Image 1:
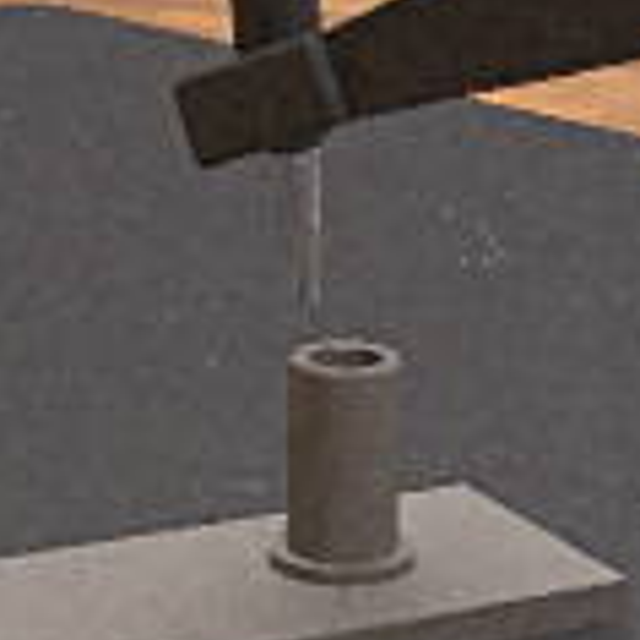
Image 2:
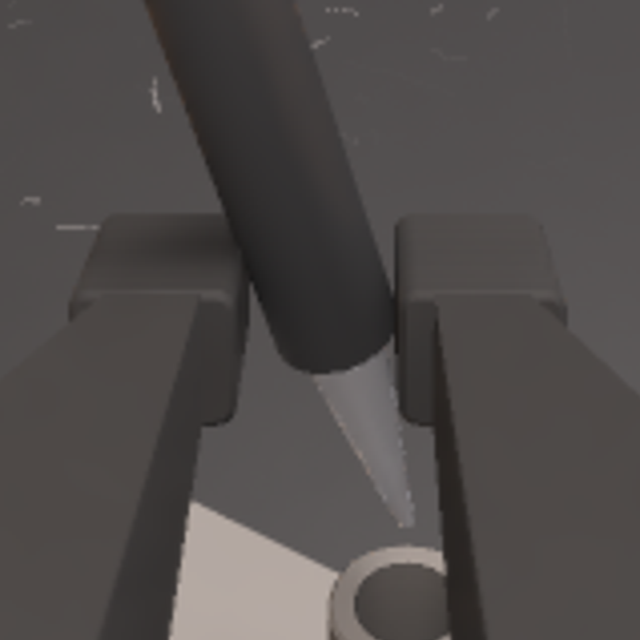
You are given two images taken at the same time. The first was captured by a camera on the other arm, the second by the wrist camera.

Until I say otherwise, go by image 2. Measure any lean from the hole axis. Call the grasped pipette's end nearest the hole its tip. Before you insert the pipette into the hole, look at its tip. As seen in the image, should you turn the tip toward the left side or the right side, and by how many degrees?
The left side, 14 degrees
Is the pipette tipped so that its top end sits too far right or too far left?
left
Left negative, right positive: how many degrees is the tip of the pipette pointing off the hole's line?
14°
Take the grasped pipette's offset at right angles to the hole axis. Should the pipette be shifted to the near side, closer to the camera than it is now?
Yes
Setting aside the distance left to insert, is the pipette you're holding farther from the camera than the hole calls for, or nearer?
Farther
